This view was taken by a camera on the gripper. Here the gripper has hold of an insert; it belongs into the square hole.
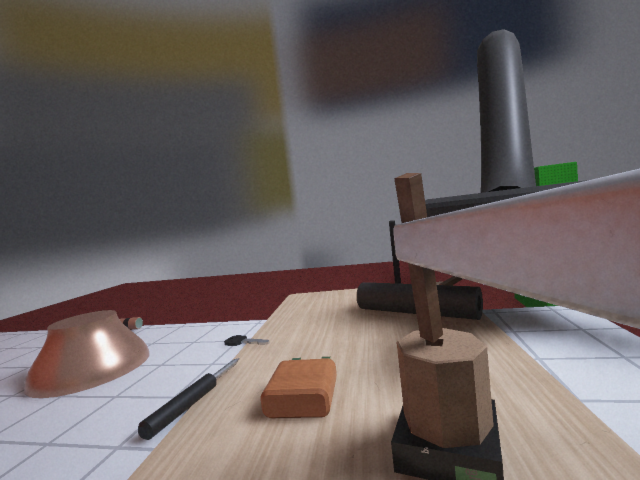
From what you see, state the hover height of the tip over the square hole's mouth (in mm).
2.8
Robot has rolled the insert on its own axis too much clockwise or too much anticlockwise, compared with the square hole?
clockwise
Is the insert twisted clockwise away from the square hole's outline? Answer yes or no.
Yes
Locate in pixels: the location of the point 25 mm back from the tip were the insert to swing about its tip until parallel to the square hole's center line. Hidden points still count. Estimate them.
(426, 282)
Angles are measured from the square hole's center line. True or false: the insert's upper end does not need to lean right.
false
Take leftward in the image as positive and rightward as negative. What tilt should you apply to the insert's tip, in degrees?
2°
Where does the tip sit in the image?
(431, 336)
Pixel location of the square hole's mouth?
(433, 342)
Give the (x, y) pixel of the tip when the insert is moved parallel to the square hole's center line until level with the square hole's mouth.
(432, 342)
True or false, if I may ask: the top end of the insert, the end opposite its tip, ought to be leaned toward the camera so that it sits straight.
False
